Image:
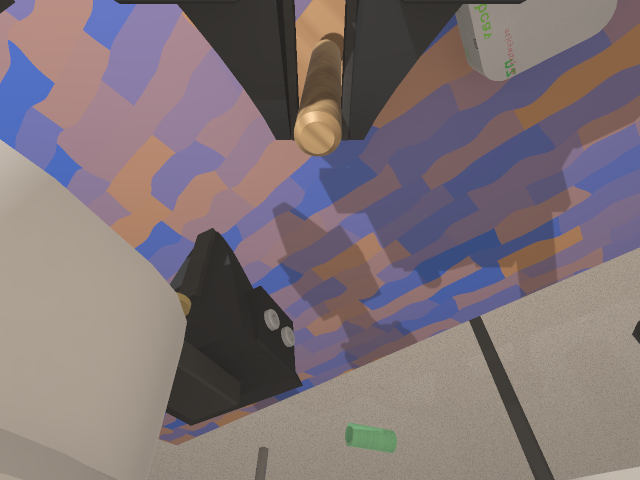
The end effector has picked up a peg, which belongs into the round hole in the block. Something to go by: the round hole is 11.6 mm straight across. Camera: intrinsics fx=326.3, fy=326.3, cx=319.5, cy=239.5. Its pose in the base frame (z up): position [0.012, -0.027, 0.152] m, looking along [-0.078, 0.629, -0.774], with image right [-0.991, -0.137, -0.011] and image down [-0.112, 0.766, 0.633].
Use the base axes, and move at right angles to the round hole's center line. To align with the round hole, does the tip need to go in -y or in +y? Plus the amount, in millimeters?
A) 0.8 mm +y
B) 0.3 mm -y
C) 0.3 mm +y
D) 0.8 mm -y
A
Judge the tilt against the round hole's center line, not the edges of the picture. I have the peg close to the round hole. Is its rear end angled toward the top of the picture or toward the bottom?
Bottom
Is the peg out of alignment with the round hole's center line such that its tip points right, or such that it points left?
right
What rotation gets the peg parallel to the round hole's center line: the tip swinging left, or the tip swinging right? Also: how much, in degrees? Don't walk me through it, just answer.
left, 1.8 degrees
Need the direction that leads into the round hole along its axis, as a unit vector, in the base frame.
[0.00, 0.00, -1.00]
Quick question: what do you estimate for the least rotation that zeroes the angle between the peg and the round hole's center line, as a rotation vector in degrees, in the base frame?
[4, -1, 0]
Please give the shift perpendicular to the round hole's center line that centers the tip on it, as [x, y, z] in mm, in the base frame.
[-2.7, 0.8, 0.0]
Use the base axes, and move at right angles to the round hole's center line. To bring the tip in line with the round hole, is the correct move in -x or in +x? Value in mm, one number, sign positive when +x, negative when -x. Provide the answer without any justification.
-2.7
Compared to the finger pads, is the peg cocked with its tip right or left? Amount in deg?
right, 2.5 degrees
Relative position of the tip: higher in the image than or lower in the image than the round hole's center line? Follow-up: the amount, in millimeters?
higher, 1.1 mm
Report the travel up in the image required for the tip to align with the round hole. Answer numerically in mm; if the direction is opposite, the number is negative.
-1.1
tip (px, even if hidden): (326, 55)
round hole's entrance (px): (333, 52)
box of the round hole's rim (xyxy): [317, 33, 348, 69]
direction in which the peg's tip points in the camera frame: [0.04, -0.68, 0.73]
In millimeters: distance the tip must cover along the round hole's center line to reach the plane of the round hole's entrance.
Unclear when looking along the axis: roughly 2 to 16 mm. A look from the side would settle it.
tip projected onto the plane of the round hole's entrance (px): (326, 48)
